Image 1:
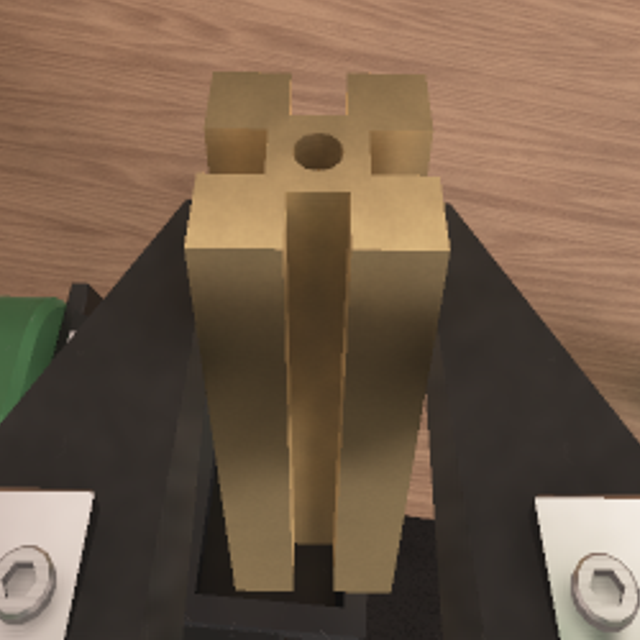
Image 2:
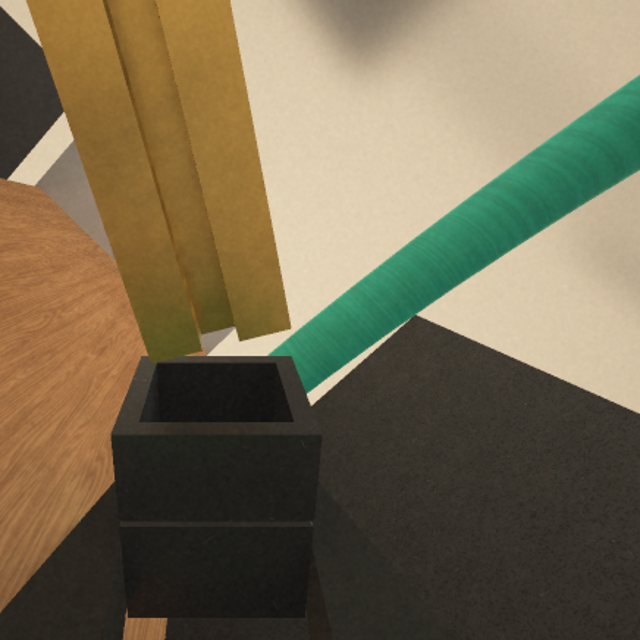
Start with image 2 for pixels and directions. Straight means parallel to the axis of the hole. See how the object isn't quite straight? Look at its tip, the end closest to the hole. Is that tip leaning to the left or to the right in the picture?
Right

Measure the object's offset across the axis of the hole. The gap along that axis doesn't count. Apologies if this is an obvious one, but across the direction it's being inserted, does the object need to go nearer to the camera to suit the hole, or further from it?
nearer

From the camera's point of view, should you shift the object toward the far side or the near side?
The near side

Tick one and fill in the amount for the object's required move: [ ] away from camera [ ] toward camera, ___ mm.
Toward camera, 7 mm

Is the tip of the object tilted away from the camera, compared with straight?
Yes

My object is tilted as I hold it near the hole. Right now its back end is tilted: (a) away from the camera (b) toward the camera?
b

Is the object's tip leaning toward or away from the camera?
It's leaning away from the camera.

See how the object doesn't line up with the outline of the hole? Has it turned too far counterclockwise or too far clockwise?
counterclockwise

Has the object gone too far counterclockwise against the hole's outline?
Yes
